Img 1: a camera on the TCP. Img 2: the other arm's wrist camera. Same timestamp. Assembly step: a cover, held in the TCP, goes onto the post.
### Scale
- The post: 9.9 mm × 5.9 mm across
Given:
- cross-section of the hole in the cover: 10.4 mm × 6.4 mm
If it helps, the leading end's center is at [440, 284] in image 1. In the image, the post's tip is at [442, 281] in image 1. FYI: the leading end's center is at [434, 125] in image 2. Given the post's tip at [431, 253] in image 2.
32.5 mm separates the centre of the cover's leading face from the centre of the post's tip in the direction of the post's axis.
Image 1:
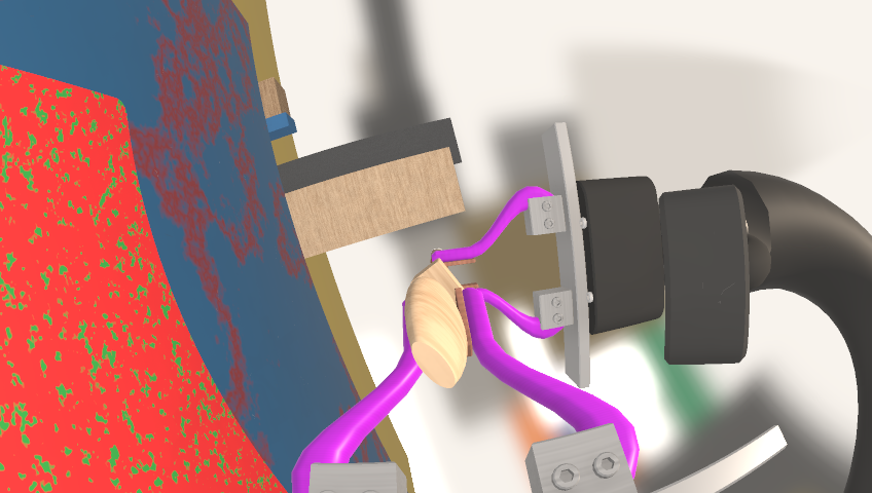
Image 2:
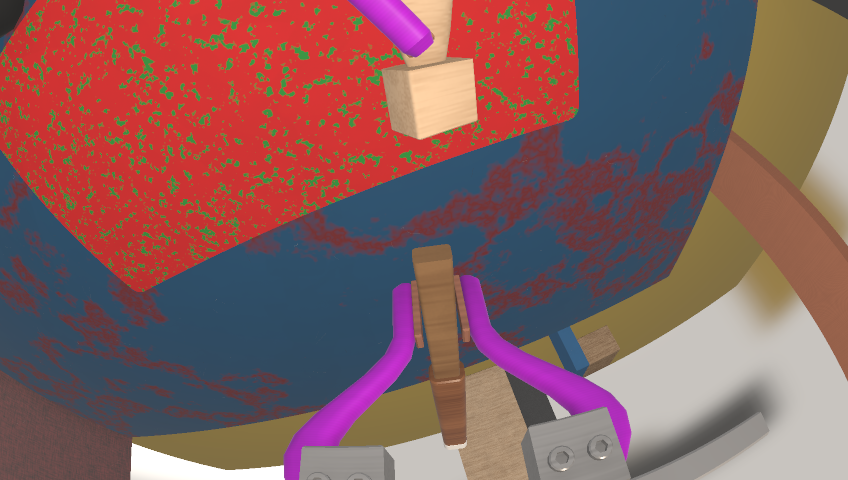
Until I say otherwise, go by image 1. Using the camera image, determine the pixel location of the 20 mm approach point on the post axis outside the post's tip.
[444, 289]
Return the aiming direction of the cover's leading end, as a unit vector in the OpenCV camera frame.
[0.01, -0.07, 1.00]
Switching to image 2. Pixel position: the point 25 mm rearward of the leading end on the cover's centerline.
[418, 1]
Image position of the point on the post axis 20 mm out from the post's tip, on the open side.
[422, 183]
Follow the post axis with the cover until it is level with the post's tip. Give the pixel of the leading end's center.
[446, 248]
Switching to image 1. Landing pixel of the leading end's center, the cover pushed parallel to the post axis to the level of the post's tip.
[438, 273]
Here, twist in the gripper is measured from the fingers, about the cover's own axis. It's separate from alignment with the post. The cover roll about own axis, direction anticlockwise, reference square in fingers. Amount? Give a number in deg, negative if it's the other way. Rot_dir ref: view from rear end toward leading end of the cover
+31
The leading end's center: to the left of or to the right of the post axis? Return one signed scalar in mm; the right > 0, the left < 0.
-1.7
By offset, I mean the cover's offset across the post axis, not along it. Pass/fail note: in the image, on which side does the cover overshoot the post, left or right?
Left
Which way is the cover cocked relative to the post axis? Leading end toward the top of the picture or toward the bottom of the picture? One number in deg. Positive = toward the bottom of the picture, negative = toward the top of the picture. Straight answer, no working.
-1
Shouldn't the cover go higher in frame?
No
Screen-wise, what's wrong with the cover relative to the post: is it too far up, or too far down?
It's too far up on the screen.
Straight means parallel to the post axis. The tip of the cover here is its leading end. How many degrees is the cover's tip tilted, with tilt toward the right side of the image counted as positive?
2°
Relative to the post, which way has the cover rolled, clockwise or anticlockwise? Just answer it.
Anticlockwise
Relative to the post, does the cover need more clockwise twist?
Yes.
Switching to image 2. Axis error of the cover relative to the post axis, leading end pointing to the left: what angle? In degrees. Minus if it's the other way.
-1
